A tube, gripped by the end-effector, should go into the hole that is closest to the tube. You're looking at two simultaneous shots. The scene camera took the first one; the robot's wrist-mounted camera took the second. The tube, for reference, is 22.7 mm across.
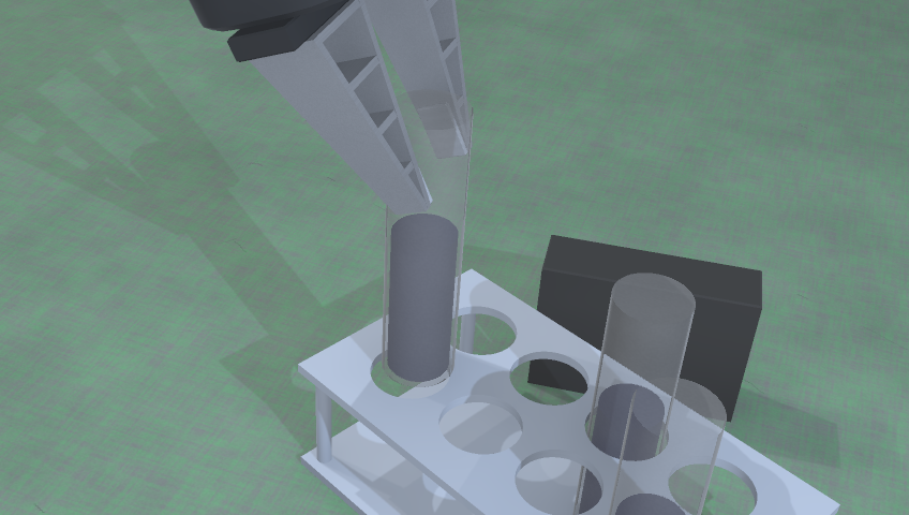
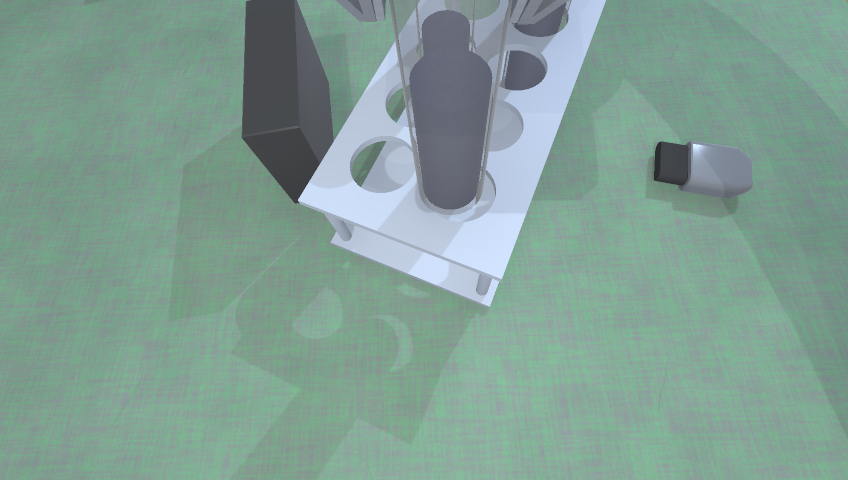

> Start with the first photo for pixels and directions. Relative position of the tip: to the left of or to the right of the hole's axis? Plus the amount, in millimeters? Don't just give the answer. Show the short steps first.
Tip at (417, 365), hole at (410, 371)
Gap along the axis ≈ 0.2 mm
Pushed straight in, it lands at (417, 365)
Its miss has a component of 7.2 px right
Scale that way ≈ 3.21 px/mm
Offset = 7.2 / 3.21 = 2.2 mm
Answer: right, 2.2 mm
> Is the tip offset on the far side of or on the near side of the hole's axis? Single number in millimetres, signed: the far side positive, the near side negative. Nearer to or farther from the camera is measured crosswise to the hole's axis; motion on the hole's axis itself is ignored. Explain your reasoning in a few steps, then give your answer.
The first photo: tip at (417, 365), hole at (410, 371)
The second photo: tip at (450, 187), hole at (460, 190)
Let g be the gap along the axis, d the offset away from the first photo's camera, and s the offset to the right in the first photo
s ≈ 2.3 mm
In the first photo it looks 2.0 mm out along the axis: 0.75 g + 0.66 d = 2.0
In the second photo it looks -3.5 mm across the axis (right is positive): -0.9 d - 0.44 s = -3.5
Solving: g = 0.2 mm, d = 2.8 mm
Answer: 2.8
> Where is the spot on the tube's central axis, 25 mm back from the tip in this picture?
(421, 302)
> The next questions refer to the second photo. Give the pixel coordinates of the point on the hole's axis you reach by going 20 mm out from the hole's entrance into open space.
(461, 157)
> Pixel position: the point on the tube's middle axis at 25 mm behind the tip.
(450, 144)
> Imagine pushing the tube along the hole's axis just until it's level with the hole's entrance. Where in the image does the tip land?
(450, 187)
